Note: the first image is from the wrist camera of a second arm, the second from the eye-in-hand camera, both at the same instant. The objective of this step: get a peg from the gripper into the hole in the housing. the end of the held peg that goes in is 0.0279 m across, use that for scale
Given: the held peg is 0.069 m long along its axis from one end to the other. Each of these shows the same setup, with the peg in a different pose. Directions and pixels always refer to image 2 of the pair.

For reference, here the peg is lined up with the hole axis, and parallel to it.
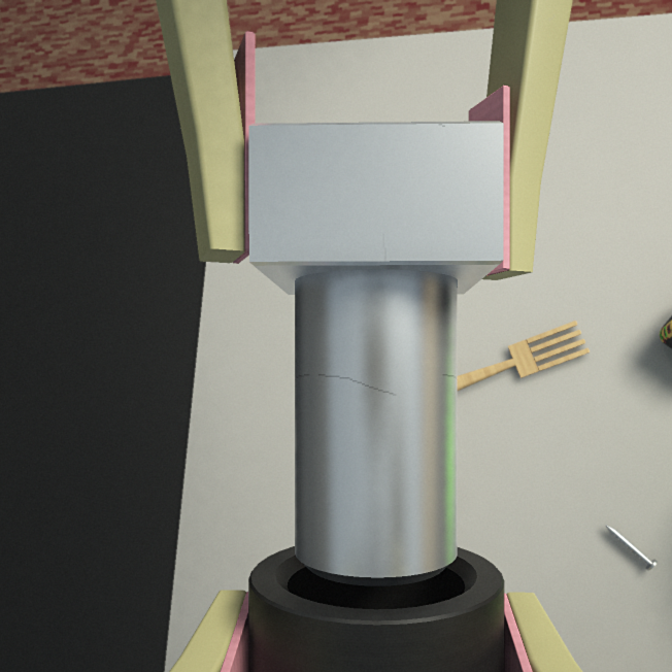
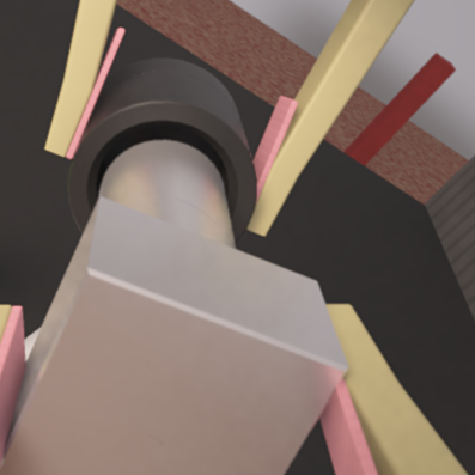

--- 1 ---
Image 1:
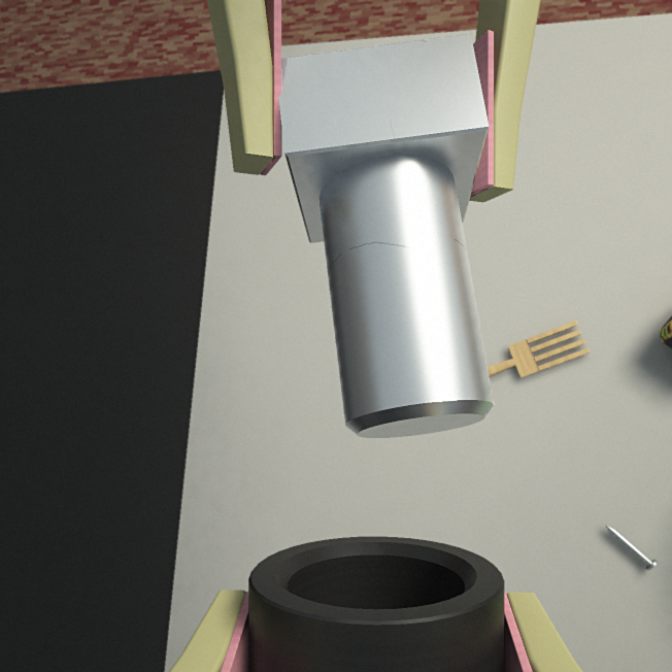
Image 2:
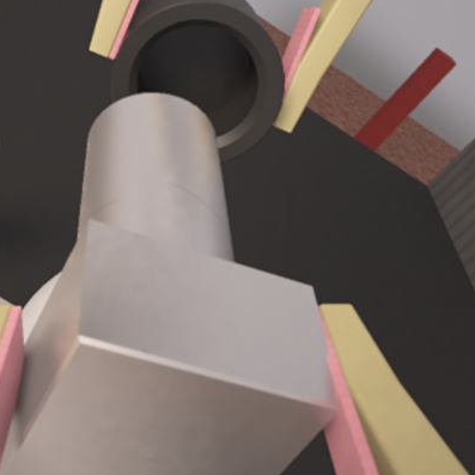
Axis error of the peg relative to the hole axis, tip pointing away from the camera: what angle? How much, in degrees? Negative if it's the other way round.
-15
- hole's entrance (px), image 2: (197, 86)
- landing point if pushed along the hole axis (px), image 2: (153, 104)

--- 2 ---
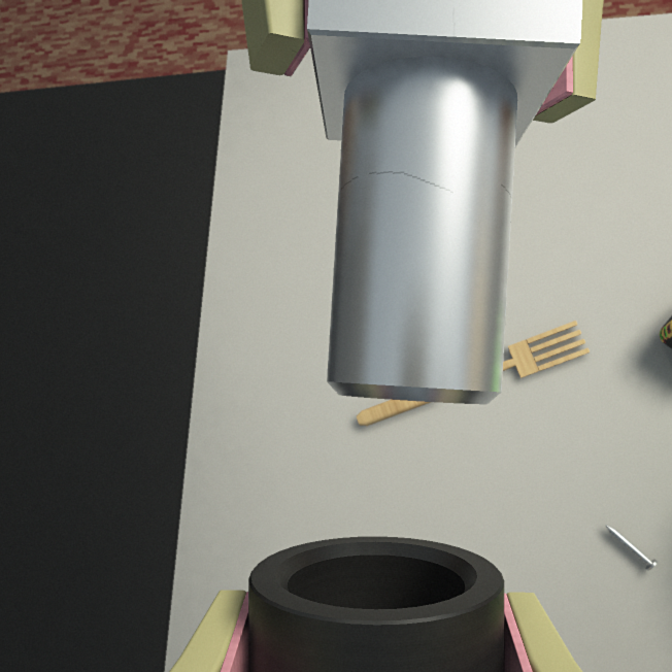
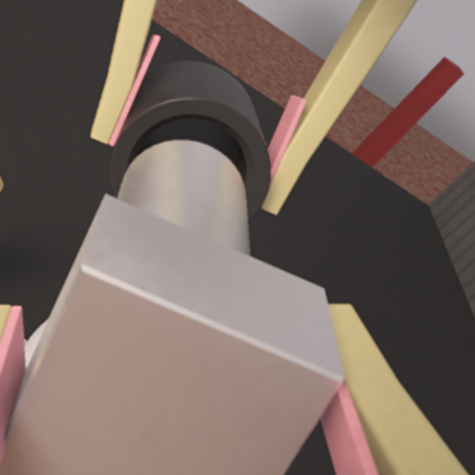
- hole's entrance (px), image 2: (190, 174)
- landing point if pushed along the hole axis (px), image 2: (181, 143)
